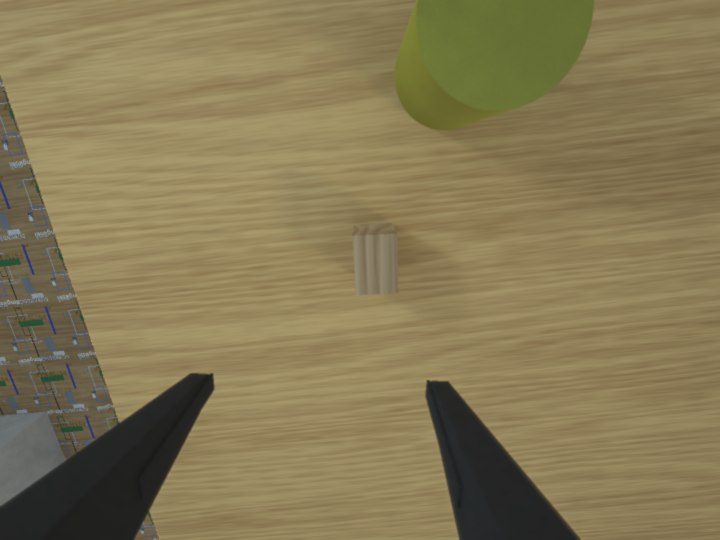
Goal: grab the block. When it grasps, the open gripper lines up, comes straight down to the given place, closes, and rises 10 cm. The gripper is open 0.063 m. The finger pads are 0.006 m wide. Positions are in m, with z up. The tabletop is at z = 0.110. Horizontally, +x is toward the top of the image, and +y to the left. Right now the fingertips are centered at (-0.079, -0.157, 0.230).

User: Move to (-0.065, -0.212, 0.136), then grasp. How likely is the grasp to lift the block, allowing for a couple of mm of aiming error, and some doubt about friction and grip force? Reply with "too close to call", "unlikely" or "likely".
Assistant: unlikely
